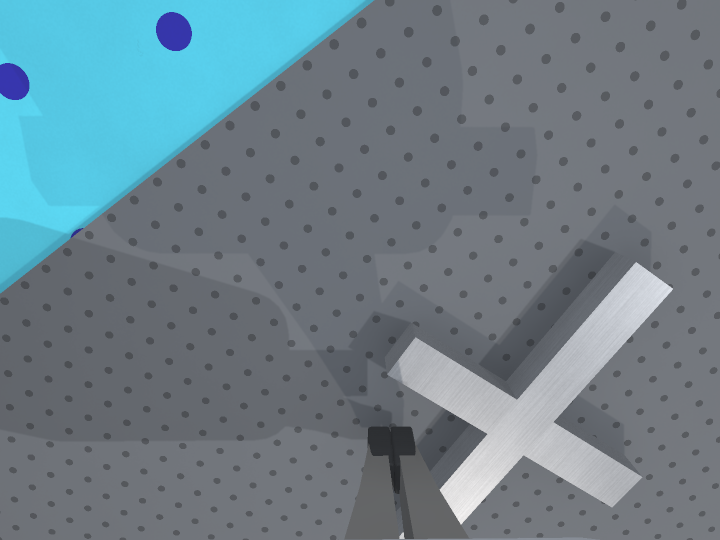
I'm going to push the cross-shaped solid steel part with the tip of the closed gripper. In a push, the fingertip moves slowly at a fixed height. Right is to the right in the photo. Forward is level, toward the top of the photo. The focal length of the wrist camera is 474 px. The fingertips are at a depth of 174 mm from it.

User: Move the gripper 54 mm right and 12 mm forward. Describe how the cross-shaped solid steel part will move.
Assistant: It slides along with almost no turn.

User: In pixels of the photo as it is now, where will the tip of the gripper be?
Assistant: (538, 411)

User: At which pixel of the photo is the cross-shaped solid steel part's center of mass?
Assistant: (514, 417)

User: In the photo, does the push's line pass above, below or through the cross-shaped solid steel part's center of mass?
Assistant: Through it
